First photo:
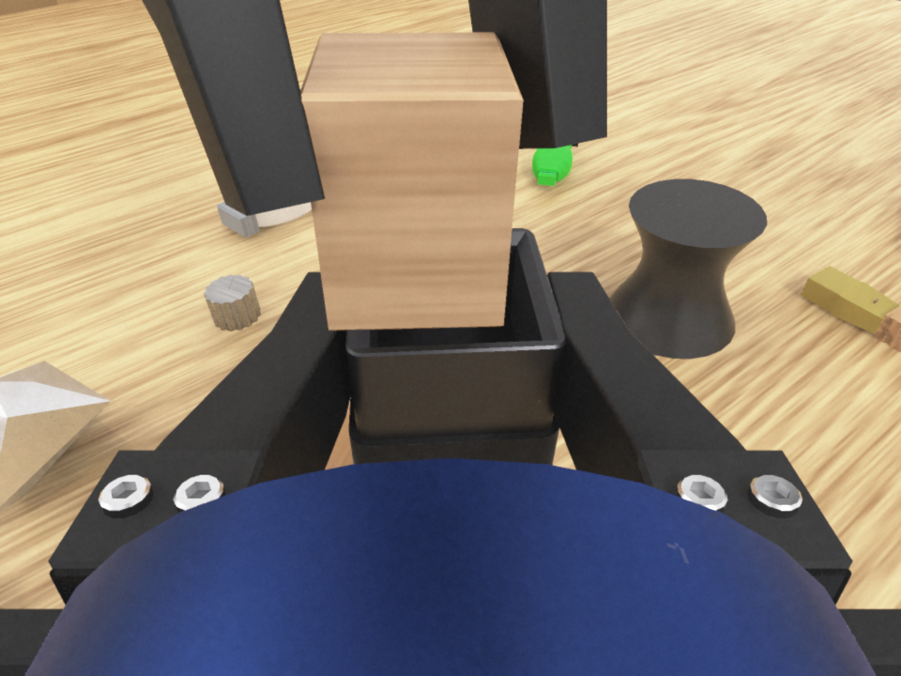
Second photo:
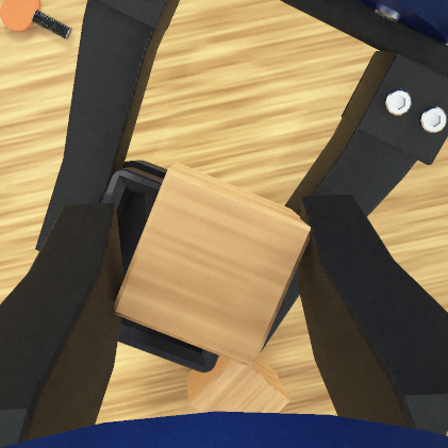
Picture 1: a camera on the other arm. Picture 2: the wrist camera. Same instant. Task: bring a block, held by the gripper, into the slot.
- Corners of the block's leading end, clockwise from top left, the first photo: [345, 243], [482, 240], [498, 326], [334, 330]
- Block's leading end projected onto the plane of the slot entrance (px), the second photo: [209, 237]
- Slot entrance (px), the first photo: [450, 283]
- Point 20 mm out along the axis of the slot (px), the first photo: [452, 183]
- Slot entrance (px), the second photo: [163, 272]
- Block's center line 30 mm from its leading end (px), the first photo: [410, 90]
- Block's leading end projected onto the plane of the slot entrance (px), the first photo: [416, 323]
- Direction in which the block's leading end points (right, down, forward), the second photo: [0.00, -0.15, 0.99]

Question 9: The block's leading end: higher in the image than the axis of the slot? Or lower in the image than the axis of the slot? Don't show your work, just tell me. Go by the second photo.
Higher

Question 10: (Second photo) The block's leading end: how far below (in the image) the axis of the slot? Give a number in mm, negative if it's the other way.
-7.9

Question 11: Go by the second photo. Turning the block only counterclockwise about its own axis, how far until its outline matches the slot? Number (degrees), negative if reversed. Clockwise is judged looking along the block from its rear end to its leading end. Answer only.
1

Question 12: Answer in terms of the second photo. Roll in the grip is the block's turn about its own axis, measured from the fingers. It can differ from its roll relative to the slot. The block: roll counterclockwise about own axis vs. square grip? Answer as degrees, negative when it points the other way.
-24
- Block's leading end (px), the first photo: [415, 281]

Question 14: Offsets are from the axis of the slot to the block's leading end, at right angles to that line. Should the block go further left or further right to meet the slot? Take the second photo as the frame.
left
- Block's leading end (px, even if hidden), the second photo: [210, 241]

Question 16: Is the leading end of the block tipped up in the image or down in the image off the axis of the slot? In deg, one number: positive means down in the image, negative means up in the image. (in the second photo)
-1
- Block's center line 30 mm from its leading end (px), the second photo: [211, 267]

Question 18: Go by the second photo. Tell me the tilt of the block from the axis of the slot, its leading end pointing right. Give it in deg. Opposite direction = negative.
1

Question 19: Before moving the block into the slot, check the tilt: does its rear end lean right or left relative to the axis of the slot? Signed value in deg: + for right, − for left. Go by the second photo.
-1
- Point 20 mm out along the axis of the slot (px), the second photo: [159, 289]
